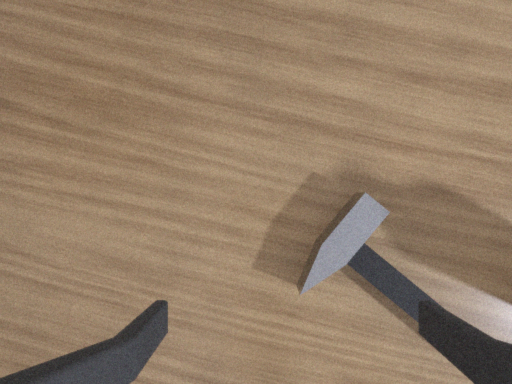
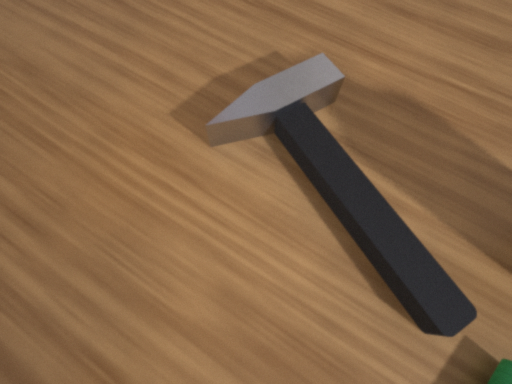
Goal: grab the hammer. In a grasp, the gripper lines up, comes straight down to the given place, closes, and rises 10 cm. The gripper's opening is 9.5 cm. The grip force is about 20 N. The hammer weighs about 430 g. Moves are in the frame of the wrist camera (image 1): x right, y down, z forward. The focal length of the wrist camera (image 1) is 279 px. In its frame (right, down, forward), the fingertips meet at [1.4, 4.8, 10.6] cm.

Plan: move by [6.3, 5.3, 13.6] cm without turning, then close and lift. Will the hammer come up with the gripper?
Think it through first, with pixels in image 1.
Open fingertips: [289, 308] and [400, 308]
Their height above the table: 1.0 cm
Way in: a finger hits the hammer at [411, 306].
Answer: No.

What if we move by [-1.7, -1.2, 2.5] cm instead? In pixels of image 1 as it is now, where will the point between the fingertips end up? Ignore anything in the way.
[248, 267]

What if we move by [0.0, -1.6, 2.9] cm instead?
[284, 257]

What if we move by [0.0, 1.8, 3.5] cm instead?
[283, 321]

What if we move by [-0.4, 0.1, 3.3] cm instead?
[274, 289]

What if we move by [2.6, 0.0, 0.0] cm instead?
[359, 317]

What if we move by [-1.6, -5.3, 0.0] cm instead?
[250, 179]

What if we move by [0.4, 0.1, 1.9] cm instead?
[294, 301]

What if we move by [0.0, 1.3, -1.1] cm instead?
[295, 369]
